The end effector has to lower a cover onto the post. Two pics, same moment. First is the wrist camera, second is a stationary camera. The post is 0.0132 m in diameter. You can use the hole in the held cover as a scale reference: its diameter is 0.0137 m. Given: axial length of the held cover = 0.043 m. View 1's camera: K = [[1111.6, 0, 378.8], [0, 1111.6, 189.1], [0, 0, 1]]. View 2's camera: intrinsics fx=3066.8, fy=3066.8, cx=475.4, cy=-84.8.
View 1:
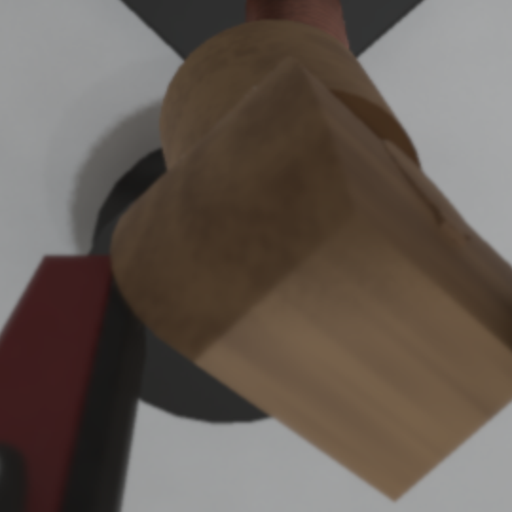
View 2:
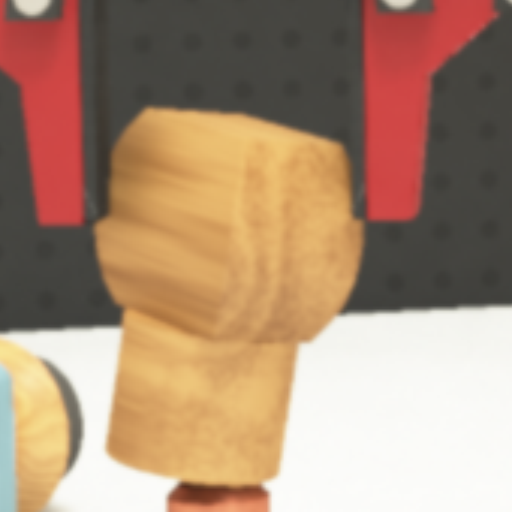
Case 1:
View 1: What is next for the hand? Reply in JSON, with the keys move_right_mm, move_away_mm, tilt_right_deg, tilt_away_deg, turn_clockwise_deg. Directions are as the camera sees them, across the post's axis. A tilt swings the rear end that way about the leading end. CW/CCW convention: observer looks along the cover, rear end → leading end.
{"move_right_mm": 3.5, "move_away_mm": 2.4, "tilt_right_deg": -10, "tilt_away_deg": -1, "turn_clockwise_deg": 0}
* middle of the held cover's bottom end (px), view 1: (268, 121)
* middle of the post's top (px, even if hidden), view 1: (302, 133)
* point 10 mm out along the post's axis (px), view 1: (305, 175)
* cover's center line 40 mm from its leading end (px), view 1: (366, 346)
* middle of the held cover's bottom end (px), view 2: (191, 462)
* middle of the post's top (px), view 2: (217, 482)
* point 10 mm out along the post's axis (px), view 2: (215, 402)
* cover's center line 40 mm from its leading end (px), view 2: (239, 148)
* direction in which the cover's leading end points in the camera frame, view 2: [-0.15, 0.99, 0.03]
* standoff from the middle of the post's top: 2.1 mm
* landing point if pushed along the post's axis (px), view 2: (192, 479)
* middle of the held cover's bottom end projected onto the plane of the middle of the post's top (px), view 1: (268, 113)

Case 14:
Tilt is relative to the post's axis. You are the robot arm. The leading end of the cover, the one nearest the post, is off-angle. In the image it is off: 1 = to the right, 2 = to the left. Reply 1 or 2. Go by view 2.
2

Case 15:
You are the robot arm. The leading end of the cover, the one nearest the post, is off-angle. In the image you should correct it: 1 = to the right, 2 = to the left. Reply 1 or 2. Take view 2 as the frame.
1
